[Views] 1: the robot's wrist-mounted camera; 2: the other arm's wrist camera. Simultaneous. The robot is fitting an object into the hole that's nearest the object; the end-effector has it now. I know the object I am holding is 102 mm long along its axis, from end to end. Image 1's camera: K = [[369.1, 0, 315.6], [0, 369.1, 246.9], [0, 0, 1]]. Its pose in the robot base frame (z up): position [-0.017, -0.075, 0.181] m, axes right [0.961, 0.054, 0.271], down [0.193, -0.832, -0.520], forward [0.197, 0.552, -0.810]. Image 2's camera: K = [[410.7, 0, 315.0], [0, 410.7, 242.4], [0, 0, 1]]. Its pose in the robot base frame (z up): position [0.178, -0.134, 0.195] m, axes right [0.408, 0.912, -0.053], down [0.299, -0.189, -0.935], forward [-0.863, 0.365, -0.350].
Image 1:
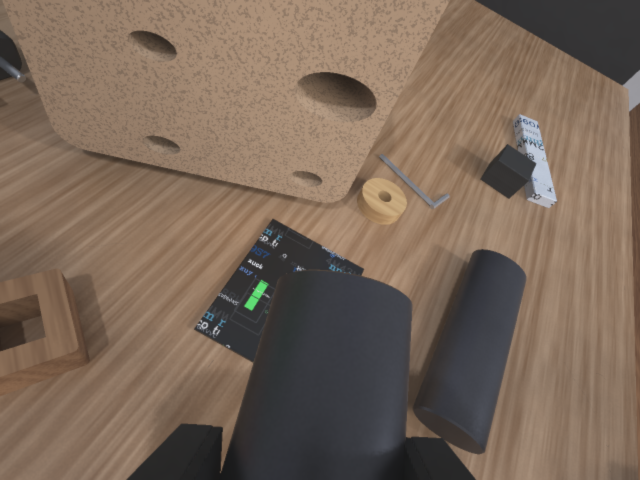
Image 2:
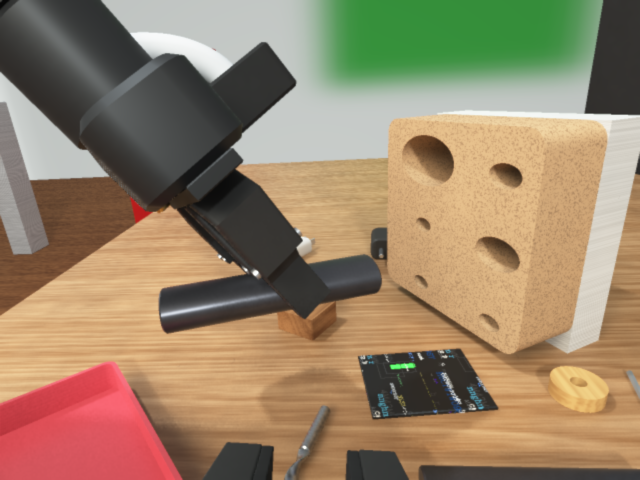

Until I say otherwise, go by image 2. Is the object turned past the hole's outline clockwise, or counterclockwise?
counterclockwise
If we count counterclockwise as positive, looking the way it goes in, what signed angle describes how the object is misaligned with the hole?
15°
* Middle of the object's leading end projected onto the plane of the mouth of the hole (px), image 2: (498, 240)
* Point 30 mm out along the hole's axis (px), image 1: (334, 149)
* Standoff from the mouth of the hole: 90.8 mm
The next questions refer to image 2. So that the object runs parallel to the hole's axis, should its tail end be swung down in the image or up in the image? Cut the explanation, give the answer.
Down
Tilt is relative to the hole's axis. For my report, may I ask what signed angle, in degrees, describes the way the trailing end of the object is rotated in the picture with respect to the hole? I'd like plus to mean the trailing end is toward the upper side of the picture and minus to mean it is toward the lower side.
+4°
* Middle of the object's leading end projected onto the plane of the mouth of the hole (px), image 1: (345, 78)
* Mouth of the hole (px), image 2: (496, 254)
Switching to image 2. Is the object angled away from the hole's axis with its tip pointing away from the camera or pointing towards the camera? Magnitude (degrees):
8° towards
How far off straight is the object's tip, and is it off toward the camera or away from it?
8°, toward the camera
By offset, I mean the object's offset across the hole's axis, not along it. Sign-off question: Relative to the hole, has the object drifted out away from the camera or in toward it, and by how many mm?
In toward the camera, 5.2 mm
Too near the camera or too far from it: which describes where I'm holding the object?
Too near the camera.
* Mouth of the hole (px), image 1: (336, 98)
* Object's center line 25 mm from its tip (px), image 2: (323, 281)
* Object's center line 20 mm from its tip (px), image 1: (330, 373)
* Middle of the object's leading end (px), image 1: (343, 292)
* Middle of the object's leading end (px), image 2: (369, 273)
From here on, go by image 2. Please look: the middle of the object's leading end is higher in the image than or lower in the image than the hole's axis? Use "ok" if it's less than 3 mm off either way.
Higher
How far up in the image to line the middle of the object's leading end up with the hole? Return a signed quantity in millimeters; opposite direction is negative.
-7.7
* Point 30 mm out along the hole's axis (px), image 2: (458, 264)
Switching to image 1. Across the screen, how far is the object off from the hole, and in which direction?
3.6 mm to the right
